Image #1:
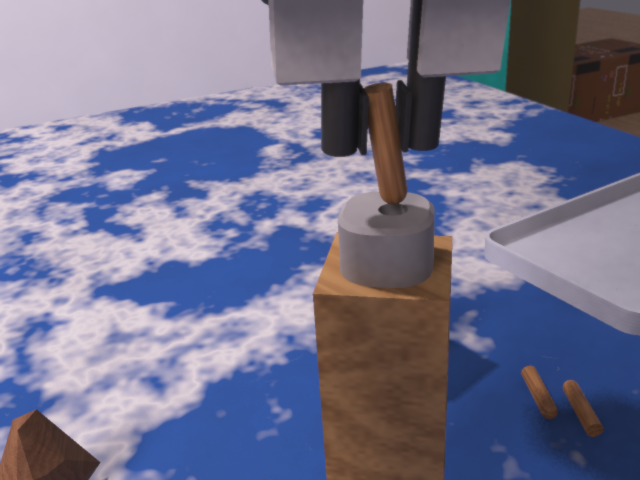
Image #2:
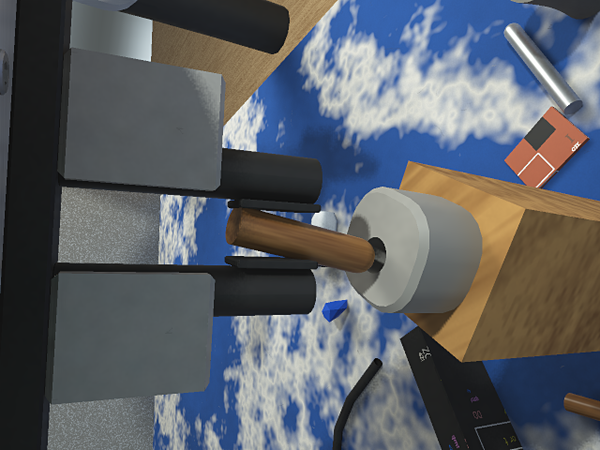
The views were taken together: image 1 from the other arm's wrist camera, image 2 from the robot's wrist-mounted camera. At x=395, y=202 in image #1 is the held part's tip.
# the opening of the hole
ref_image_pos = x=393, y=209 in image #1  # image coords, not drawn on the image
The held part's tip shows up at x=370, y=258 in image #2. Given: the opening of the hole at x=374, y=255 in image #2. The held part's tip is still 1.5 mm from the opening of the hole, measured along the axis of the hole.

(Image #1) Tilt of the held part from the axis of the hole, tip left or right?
Right
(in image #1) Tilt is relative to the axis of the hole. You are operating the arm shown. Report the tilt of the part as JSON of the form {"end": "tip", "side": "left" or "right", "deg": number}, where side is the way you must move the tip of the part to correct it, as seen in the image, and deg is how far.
{"end": "tip", "side": "left", "deg": 8}
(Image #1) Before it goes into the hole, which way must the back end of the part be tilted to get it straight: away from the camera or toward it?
The back end must be tilted 4° away from the camera.
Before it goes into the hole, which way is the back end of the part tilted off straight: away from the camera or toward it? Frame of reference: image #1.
The back end is tilted 4° toward the camera.
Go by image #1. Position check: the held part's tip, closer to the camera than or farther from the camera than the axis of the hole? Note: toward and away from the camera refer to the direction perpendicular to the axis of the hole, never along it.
Farther
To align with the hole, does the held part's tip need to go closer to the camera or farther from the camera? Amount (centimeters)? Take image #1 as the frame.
Closer, 0.09 cm
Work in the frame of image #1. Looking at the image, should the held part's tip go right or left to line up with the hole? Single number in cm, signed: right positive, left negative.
-0.06
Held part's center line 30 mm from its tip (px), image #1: x=377, y=91
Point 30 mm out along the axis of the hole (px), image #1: x=391, y=95
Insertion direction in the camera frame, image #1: [0.06, 0.89, 0.46]
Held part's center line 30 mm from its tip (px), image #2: x=238, y=225
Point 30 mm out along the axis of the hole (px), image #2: x=243, y=245
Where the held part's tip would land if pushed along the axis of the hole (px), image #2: x=376, y=259
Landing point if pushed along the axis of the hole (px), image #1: x=395, y=207
